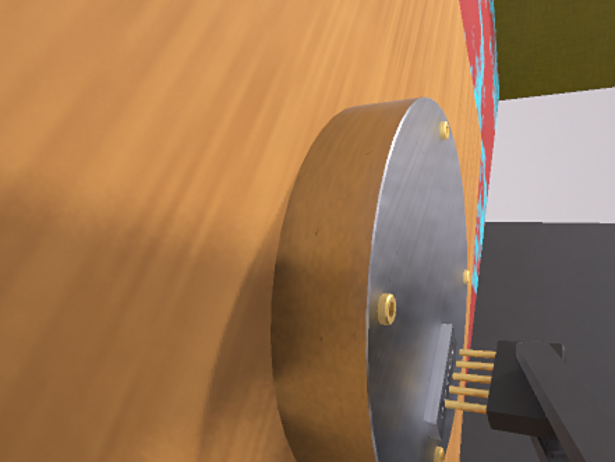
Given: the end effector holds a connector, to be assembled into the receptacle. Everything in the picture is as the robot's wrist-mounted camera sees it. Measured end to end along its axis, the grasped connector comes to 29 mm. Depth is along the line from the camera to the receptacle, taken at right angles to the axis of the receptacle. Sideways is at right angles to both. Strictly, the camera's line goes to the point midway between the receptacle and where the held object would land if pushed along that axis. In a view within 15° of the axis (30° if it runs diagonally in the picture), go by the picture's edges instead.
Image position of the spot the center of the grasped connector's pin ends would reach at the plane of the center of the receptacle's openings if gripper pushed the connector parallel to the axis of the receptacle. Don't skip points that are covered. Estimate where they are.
[447, 375]
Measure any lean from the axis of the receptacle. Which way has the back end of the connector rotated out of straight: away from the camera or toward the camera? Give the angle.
Toward the camera, 7.7°
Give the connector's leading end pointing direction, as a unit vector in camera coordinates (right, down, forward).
[-0.85, 0.13, 0.52]
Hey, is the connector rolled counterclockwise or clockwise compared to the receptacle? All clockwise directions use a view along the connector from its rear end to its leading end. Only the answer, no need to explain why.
clockwise
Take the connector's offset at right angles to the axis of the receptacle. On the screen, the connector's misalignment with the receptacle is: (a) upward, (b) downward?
(a) upward
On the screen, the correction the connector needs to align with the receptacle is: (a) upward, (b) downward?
(b) downward
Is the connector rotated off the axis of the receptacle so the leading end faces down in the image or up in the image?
down
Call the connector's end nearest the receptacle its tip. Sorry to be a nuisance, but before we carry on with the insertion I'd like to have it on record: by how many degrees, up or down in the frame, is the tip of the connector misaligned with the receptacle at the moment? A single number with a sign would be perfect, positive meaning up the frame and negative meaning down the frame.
-4.2°
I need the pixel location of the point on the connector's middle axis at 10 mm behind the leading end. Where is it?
[488, 379]
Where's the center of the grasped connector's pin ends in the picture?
[453, 376]
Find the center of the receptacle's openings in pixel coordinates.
[447, 378]
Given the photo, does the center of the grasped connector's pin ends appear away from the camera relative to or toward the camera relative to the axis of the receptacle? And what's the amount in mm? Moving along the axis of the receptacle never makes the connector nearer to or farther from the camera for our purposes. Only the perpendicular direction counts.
Unclear from this view: somewhere between 5.0 mm toward and 5.0 mm away. A closer look or another angle would help.
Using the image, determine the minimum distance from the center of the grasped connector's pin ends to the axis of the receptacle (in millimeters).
1.2
